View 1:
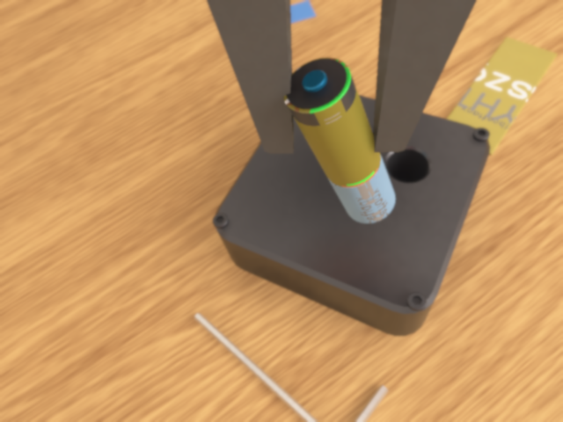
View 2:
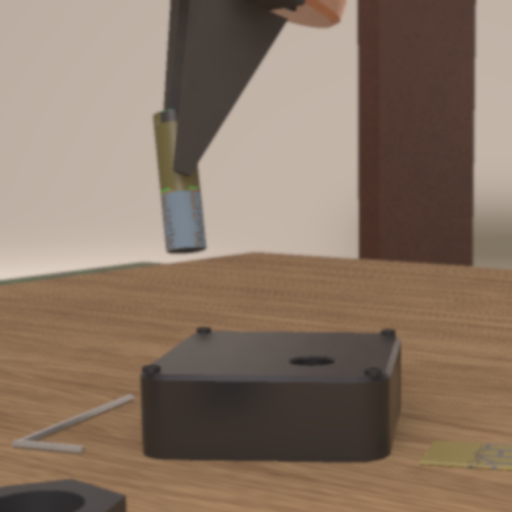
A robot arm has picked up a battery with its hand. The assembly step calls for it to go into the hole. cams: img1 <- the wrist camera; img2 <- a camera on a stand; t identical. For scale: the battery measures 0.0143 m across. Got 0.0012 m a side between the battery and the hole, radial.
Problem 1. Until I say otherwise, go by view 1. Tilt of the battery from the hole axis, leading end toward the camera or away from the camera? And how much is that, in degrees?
Away, 4°
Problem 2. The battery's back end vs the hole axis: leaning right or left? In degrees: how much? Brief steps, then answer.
Leading end at (370, 201)
50 mm back along its center line: (315, 83)
If it were straight, that would be at (380, 68)
The difference has a component of 62.2 px left
At about 5.05 px/mm, that's 62.2 / 5.05 = 12.3 mm
Its back end leans asin(12.3 / 50) = 14° that way, so its leading end points right
=> Left, 14°
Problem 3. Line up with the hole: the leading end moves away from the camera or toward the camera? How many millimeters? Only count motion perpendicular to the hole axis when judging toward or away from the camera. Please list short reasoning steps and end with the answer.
View 1: leading end at (370, 201), hole at (407, 164)
View 2: leading end at (186, 251), hole at (312, 360)
Let g be the gap along the axis, d the offset away from view 1's camera, and s the offset to the right in view 1
s ≈ -10.4 mm
In view 1 it looks -12.0 mm out along the axis: 0.59 g + 0.81 d + 0.04 s = -12.0
In view 2 it looks 39.8 mm out along the axis: 0.98 g + 0.02 d - 0.2 s = 39.8
Solving: g = 39.4 mm, d = -43.0 mm
=> Away, 43.0 mm
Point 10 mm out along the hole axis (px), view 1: (410, 148)
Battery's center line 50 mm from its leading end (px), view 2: (172, 114)
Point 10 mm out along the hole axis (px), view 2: (312, 333)
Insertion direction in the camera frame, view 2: [0.00, 0.99, 0.16]
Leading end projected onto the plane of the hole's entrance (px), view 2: (189, 359)
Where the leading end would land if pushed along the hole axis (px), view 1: (365, 258)
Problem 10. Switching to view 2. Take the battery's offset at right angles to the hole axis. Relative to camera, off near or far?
Far
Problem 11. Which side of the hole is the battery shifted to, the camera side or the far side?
The far side, 8.2 mm.
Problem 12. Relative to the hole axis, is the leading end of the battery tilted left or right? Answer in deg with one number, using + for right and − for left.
5
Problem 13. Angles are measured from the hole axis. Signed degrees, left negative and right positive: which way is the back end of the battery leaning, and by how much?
-5°
